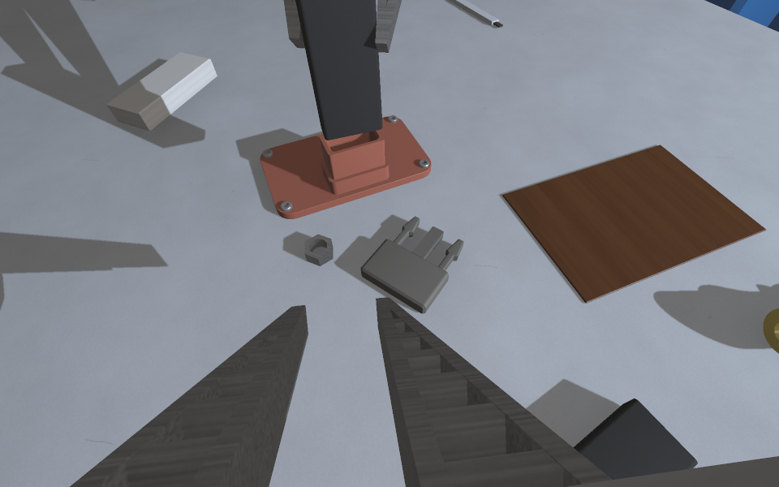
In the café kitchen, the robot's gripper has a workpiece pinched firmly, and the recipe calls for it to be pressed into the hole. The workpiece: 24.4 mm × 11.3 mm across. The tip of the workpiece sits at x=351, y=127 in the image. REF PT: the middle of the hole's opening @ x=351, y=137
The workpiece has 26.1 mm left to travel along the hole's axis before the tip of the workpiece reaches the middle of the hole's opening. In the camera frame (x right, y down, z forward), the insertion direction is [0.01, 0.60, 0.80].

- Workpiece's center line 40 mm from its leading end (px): x=338, y=25
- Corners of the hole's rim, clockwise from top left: x=325, y=137, x=370, y=125, x=378, y=137, x=332, y=151
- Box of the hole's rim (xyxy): [325, 125, 378, 151]
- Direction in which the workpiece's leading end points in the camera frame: [0.03, 0.63, 0.78]
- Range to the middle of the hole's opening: 20.2 cm
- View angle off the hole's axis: 51.6°
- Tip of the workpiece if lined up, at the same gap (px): x=346, y=91
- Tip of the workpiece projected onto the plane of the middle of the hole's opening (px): x=356, y=173
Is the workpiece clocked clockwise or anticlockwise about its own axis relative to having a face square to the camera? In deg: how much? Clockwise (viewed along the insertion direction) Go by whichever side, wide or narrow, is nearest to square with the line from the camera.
Anticlockwise, 9.0°
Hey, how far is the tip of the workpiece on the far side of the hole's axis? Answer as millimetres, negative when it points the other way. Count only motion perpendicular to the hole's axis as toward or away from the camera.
-26.1
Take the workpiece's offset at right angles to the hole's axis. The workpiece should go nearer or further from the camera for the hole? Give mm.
Further, 26.1 mm.
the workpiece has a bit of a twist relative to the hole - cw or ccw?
cw
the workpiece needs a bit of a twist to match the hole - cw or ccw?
ccw
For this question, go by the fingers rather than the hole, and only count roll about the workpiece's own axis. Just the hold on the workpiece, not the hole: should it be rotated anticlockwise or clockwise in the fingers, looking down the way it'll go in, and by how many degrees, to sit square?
Clockwise, 23.4°
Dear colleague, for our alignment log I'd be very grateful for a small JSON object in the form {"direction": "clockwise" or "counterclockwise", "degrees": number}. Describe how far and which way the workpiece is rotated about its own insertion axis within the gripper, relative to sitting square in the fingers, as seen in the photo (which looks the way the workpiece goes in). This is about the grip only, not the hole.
{"direction": "counterclockwise", "degrees": 23.4}
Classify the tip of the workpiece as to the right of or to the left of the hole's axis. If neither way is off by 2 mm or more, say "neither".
neither
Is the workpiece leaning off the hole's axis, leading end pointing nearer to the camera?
Yes
